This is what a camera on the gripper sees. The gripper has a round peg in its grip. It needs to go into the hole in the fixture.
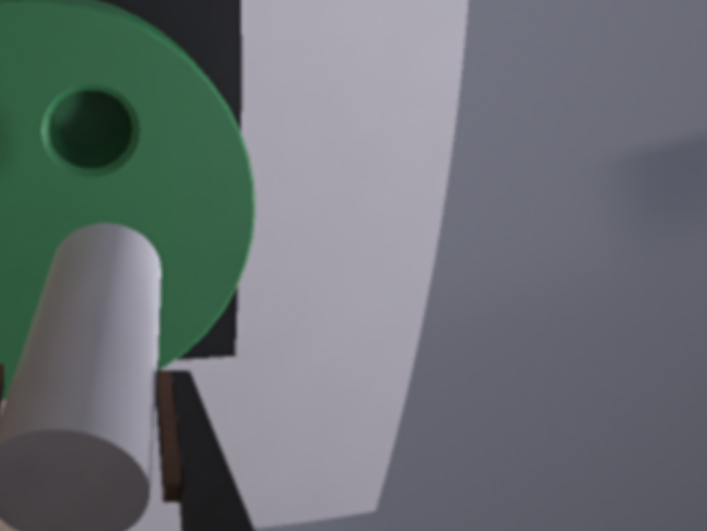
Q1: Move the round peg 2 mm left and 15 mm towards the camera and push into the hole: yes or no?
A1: No. Tilt the round peg's tail end 5.6 deg right and 3.3 deg towards the camera, pivoting on its tip. Then make that move, and push it straight in.

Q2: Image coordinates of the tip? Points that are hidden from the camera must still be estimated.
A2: (106, 270)

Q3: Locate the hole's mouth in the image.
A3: (90, 131)

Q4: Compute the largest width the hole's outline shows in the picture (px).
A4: 84 px

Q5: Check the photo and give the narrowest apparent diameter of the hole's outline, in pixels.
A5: 79 px

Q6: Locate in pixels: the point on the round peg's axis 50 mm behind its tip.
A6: (77, 425)

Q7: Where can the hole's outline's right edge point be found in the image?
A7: (132, 129)

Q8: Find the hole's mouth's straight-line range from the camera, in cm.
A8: 21.2 cm

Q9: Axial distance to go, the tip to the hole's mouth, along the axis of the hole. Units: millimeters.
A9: Unclear when looking along the axis: about 48 to 71 mm. A side view would settle it.

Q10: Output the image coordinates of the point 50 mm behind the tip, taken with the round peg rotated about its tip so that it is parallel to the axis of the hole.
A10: (113, 409)

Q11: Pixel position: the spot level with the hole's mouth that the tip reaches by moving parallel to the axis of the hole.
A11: (101, 186)
